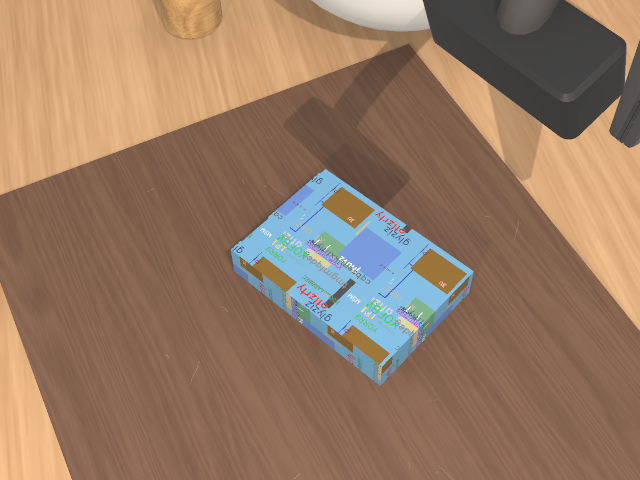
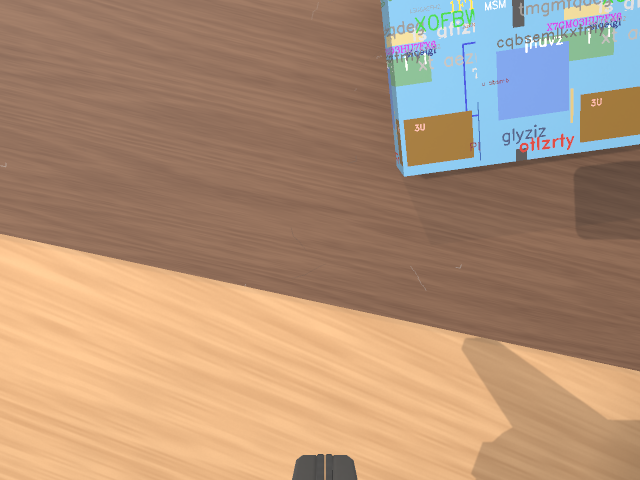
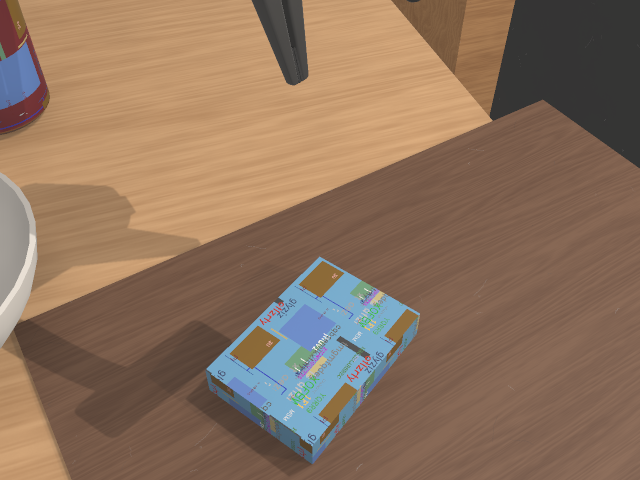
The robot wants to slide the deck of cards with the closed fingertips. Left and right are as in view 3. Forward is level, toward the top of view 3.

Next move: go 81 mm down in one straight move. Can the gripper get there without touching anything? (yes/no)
yes
